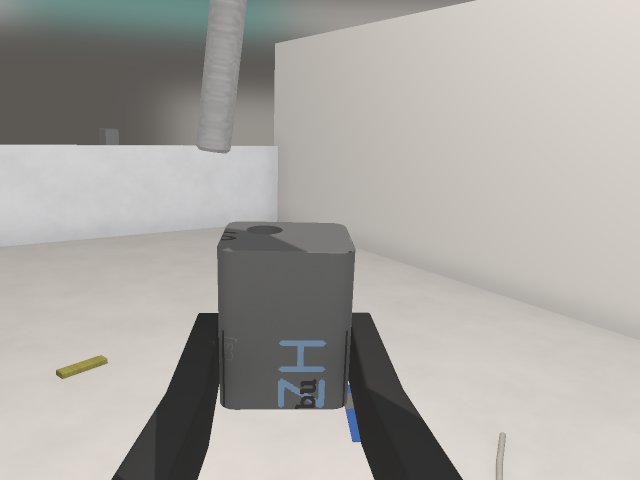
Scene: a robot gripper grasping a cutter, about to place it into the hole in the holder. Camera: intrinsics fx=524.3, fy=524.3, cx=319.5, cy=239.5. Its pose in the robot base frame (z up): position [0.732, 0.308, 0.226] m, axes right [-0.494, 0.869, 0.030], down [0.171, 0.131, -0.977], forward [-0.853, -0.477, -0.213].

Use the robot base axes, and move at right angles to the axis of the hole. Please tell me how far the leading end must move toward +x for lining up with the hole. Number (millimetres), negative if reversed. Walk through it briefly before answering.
Move to the right ≈ 12.1 mm, along [-0.62, 0.79, 0.00]
Move further from the camera ≈ 6.6 mm, along [-0.79, -0.62, 0.06]
x: 12.1 × -0.62 + 6.6 × -0.79 = -12.7 mm
Answer: -12.7
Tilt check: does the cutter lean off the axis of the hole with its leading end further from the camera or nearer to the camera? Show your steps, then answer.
If it were straight, the cutter would be seen about 84° from end-on
It's seen about 87° from end-on
Its tail end leans 87 - 84 = 3° further from the camera, so its leading end points nearer to the camera
Answer: nearer
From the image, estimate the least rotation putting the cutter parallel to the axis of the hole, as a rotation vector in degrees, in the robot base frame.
[3, 7, 0]
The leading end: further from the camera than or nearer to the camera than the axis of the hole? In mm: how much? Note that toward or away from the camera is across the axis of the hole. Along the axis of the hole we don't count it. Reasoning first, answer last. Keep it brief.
Leading end at (213, 151), hole at (264, 229)
Gap along the axis ≈ 20.2 mm
Pushed straight in, it lands at (214, 236)
Its miss has a component of 6.9 px nearer to the camera
Scale that way ≈ 1.05 px/mm
Offset = 6.9 / 1.05 = 6.6 mm
Answer: nearer, 6.6 mm
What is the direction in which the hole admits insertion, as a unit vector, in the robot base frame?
[-0.05, -0.03, -1.00]
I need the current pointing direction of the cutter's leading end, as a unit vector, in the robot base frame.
[0.07, -0.09, -0.99]
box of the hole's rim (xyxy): [246, 225, 282, 234]
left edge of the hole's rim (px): (246, 229)
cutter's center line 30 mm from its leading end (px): (227, 12)
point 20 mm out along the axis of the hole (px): (265, 150)
